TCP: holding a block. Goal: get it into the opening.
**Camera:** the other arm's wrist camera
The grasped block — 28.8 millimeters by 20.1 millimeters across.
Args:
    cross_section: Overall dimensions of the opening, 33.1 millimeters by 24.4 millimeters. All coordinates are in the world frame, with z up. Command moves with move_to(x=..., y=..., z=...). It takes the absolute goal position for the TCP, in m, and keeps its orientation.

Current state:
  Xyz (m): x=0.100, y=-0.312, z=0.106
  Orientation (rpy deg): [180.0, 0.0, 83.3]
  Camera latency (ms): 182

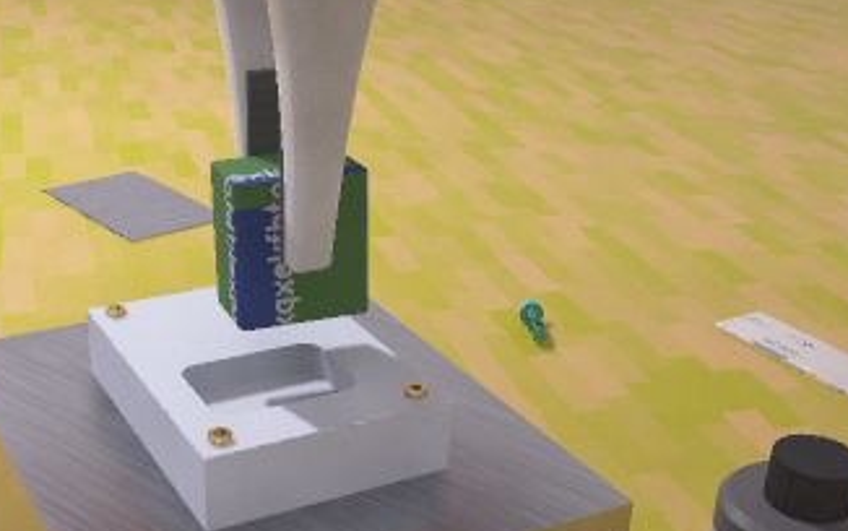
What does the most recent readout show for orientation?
[180.0, 0.0, 83.3]
